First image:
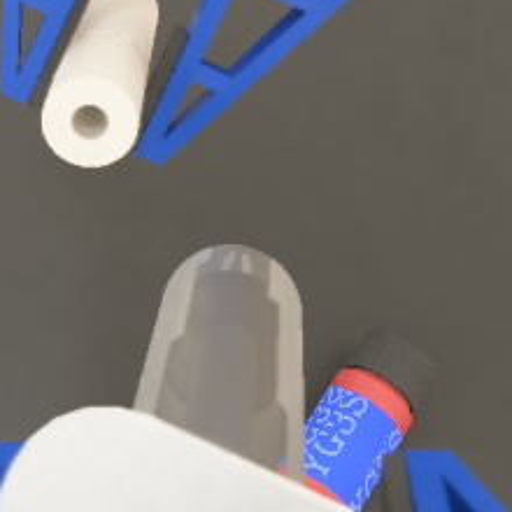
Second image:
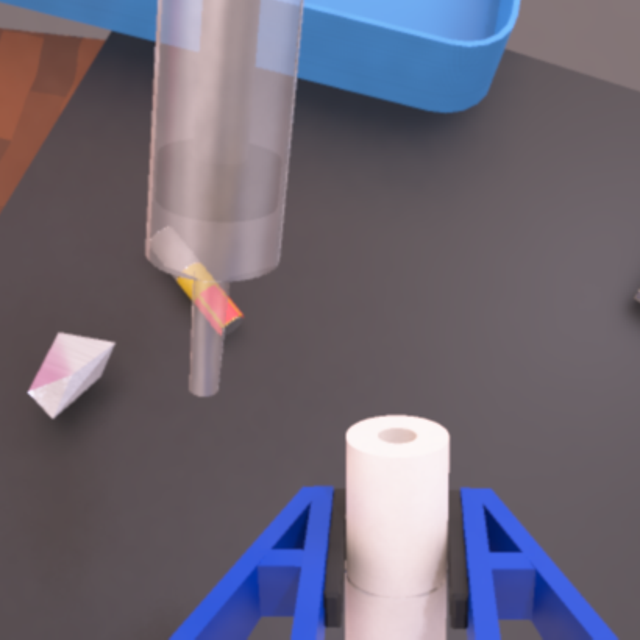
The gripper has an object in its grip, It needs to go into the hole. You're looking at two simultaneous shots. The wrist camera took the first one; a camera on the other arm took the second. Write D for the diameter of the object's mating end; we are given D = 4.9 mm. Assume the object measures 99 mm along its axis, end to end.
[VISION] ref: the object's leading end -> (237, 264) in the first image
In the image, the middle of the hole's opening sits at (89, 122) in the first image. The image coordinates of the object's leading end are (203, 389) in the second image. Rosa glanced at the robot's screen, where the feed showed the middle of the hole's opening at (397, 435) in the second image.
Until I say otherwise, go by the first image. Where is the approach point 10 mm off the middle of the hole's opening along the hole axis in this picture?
(81, 152)
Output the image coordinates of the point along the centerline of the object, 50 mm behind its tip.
(220, 408)
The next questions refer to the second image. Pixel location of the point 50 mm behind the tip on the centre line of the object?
(229, 33)
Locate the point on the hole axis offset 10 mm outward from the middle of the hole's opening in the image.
(398, 361)
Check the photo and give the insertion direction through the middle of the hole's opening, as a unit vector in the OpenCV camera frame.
[-0.01, 0.99, 0.13]
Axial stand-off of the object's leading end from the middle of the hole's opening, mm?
2.6 mm
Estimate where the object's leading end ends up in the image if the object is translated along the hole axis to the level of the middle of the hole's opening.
(204, 406)
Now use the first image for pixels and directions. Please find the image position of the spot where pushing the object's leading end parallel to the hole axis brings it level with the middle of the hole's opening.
(237, 255)
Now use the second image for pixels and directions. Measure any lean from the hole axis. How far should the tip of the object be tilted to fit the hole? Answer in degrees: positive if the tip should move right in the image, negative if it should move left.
+6°
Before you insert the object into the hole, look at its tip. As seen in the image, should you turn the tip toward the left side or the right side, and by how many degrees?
The right side, 6 degrees
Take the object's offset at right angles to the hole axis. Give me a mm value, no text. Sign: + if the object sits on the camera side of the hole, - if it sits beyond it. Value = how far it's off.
-12.0
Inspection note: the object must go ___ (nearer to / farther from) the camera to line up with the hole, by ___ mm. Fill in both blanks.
Nearer to, 12.0 mm
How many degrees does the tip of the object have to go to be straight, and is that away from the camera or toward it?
10°, toward the camera
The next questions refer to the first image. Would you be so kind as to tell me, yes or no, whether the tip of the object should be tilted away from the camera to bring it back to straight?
No
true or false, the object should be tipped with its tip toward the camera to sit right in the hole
true
